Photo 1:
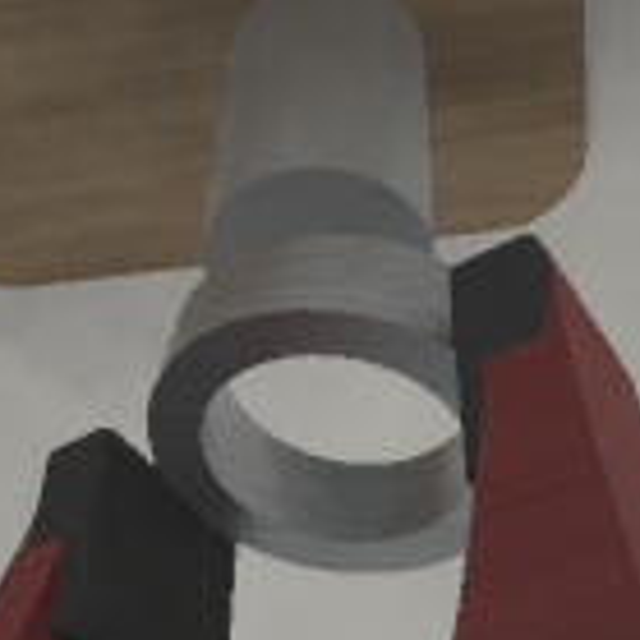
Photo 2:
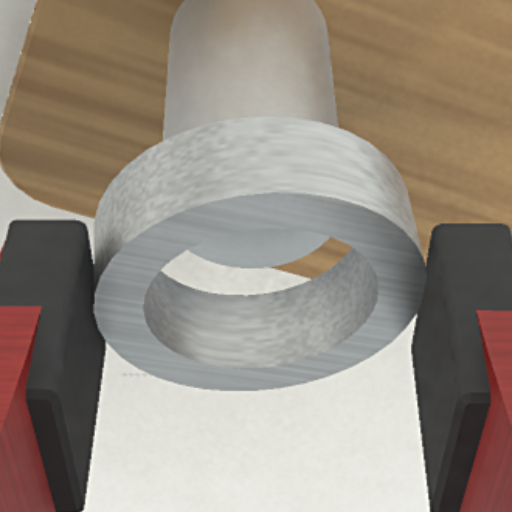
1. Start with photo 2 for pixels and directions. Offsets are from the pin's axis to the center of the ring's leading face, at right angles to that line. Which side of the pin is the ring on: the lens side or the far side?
the lens side

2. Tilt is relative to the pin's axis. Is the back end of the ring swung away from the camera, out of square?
Yes

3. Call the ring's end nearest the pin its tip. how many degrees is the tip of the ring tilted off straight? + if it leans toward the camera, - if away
+6°

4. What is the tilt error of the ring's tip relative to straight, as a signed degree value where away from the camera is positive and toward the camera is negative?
-6°

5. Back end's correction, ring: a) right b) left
b
